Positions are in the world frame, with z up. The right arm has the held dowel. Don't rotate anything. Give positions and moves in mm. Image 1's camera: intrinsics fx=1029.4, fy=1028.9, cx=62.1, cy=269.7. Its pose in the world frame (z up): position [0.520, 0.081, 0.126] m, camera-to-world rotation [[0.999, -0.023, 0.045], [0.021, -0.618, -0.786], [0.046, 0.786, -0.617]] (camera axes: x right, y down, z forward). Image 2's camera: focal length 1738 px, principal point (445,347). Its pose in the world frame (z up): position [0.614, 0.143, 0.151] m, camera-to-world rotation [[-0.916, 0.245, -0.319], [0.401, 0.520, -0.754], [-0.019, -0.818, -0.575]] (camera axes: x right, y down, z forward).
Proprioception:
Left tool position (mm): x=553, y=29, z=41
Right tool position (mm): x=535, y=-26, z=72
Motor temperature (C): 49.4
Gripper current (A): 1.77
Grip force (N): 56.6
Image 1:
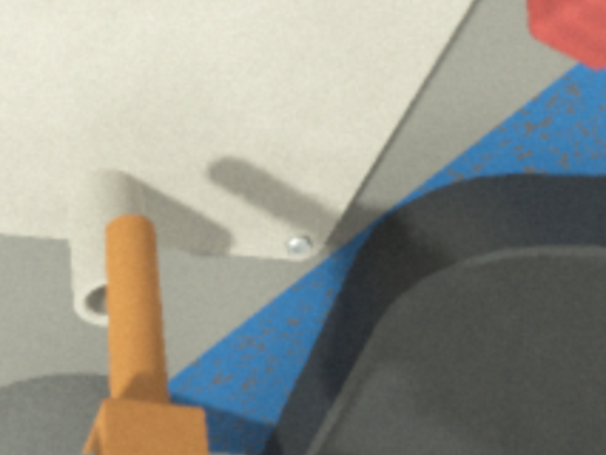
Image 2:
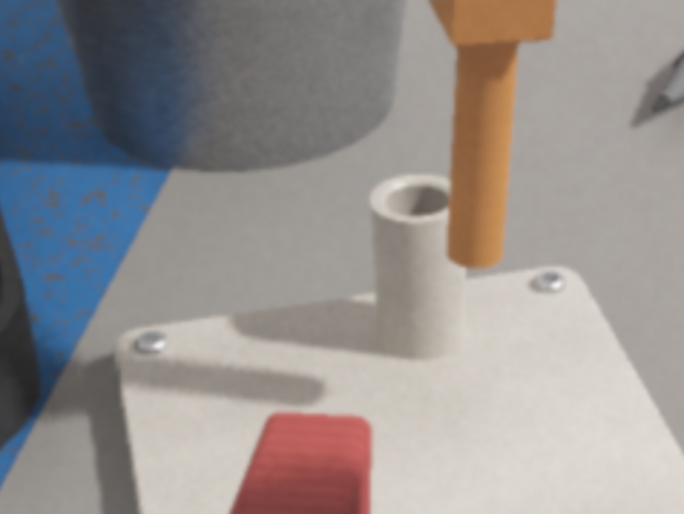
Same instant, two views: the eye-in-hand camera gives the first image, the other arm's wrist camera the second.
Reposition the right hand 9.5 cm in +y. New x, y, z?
x=535, y=69, z=72
